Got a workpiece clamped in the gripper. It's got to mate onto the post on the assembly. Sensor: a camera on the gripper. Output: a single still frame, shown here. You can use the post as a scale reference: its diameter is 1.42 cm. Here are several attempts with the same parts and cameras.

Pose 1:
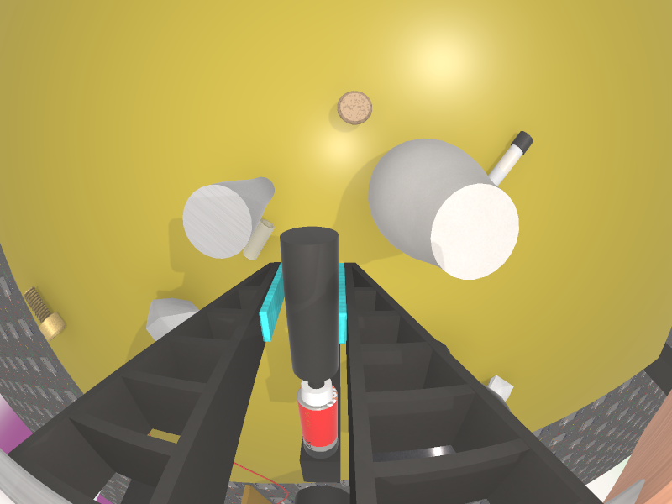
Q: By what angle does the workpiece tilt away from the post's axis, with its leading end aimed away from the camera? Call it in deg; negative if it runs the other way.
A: 0
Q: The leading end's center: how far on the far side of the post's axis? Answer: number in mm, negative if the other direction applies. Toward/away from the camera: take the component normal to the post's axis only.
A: 0.0
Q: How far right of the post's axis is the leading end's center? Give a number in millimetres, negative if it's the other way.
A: 0.0
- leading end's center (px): (315, 366)
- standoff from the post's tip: 5.1 mm

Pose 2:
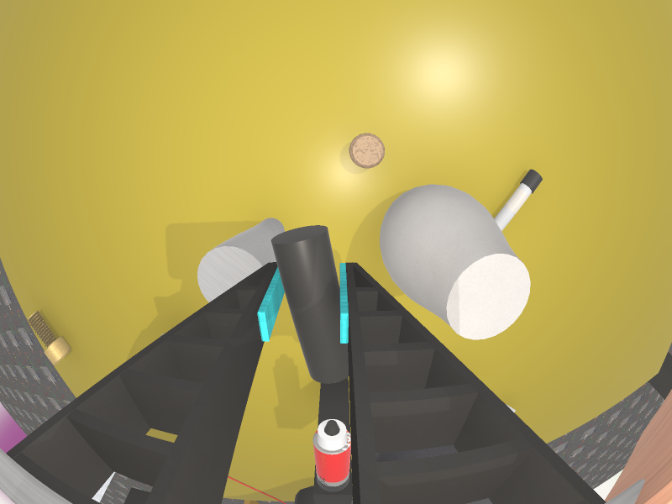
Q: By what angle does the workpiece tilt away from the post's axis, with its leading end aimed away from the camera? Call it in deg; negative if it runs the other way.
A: -1
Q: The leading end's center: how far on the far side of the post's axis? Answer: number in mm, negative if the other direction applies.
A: 6.8
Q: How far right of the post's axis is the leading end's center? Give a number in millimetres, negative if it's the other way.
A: 0.5
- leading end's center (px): (332, 368)
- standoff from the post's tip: 28.1 mm
